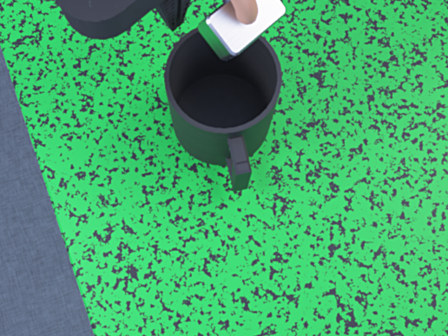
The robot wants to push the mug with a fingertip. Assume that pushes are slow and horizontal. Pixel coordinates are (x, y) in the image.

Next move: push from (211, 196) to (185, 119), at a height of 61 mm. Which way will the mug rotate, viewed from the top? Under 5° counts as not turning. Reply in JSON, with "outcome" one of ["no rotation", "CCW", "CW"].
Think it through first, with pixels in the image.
In the image, it goes mostly up.
The center of mass is at (223, 109). Projected to the push's height, it's at (224, 100).
The push's line passes left of the center of mass.
Pushing up, left of the center of mass, turns it clockwise.
Answer: {"outcome": "CW"}
